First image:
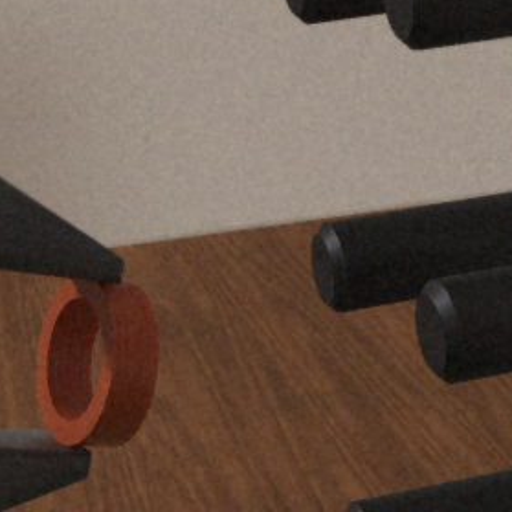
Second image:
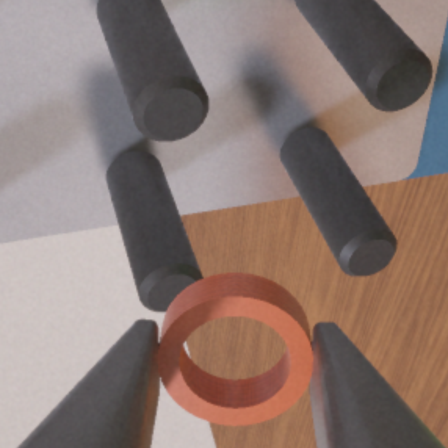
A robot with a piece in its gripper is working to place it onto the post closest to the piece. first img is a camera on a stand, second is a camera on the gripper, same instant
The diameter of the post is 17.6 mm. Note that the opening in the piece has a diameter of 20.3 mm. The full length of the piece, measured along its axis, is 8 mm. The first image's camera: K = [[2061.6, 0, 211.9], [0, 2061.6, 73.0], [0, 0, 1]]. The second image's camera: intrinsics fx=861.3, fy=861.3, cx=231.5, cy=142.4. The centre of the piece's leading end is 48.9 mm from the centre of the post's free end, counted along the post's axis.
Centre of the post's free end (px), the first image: [430, 333]
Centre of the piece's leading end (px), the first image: [118, 362]
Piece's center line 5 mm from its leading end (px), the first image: [92, 360]
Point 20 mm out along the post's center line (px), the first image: [316, 354]
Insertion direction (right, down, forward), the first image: [0.96, -0.14, 0.25]
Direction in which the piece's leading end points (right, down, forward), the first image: [0.86, 0.14, 0.49]
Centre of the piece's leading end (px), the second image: [235, 335]
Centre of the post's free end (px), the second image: [173, 114]
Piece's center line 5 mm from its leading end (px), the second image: [235, 351]
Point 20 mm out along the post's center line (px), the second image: [196, 167]
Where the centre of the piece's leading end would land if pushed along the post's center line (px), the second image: [176, 181]
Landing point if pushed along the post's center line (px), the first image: [390, 313]

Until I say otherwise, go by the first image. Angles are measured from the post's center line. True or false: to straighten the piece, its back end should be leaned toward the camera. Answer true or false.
false

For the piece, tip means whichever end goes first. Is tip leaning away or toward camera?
away

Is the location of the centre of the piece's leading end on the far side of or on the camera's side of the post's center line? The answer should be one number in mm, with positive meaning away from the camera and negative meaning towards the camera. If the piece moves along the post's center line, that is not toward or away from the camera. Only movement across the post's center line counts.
18.5

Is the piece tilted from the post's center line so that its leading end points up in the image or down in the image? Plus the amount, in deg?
Down, 13 degrees

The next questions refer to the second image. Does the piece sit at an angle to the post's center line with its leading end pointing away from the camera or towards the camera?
Away

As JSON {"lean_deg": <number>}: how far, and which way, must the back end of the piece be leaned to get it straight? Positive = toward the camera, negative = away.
{"lean_deg": -18}
